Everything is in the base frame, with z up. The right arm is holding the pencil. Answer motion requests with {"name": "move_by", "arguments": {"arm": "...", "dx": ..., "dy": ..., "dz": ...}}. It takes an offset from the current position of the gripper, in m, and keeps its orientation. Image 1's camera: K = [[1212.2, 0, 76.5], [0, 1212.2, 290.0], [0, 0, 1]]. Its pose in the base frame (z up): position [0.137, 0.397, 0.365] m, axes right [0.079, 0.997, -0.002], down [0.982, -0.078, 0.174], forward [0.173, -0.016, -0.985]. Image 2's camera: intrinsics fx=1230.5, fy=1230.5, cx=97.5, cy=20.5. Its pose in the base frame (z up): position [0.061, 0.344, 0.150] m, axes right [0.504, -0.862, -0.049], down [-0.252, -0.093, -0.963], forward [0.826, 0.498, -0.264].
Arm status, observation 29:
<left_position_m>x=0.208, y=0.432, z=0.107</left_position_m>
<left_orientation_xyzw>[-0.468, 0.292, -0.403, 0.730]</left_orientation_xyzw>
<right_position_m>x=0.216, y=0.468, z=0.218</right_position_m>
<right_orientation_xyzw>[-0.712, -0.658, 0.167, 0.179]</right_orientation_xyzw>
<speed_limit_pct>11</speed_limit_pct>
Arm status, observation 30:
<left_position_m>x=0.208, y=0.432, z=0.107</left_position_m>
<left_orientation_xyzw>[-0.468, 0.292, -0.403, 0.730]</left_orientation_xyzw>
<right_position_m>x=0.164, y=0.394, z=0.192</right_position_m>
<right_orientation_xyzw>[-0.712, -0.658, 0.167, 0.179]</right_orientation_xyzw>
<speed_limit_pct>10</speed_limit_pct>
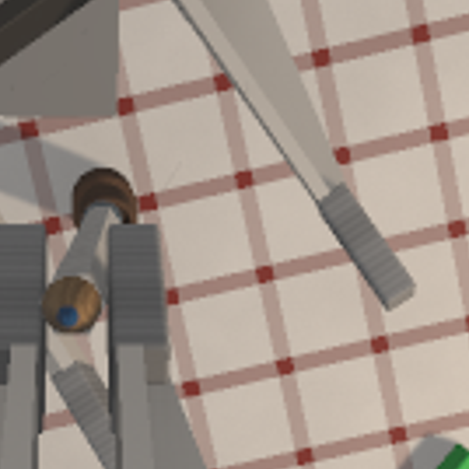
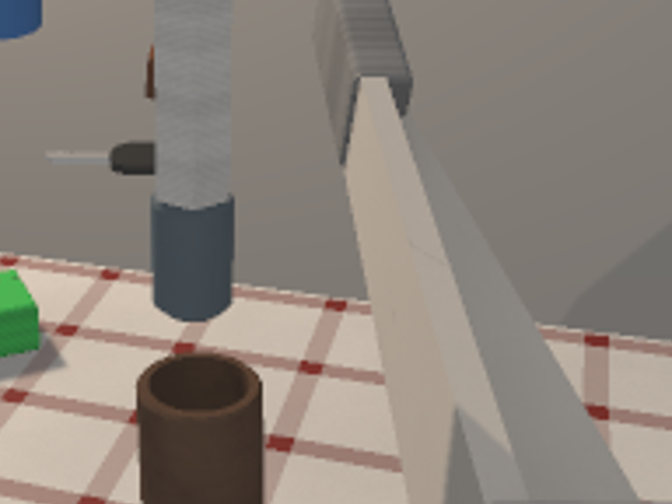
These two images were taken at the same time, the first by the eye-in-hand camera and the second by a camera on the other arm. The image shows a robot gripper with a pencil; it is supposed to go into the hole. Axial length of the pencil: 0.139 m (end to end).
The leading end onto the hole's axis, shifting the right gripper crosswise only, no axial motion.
{"name": "move_by", "arguments": {"arm": "right", "dx": 0.004, "dy": 0.001, "dz": 0.000}}
